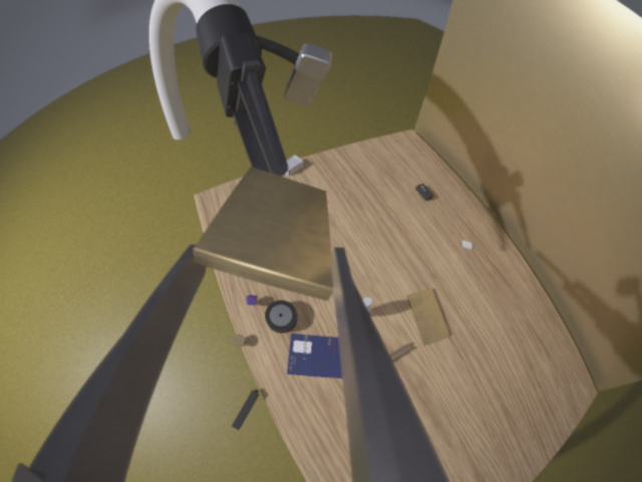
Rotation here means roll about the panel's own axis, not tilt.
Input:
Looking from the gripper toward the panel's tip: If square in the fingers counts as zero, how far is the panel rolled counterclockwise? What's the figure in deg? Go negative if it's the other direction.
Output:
-18
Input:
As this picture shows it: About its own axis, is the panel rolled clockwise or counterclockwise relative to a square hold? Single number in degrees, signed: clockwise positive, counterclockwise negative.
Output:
+18
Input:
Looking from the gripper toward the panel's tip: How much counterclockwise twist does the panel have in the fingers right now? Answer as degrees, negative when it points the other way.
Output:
-18
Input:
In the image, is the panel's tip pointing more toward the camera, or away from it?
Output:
Away
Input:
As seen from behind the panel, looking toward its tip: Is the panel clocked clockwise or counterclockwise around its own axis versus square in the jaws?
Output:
Clockwise
